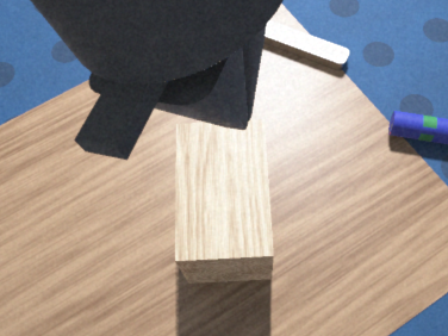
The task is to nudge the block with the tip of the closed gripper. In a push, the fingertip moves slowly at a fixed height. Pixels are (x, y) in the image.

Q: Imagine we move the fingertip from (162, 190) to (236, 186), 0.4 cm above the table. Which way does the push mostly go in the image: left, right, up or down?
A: right

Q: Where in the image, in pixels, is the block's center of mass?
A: (225, 203)

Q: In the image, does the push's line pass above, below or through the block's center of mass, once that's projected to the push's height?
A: Above it

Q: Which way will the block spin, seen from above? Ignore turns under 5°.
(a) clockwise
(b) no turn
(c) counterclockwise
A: a
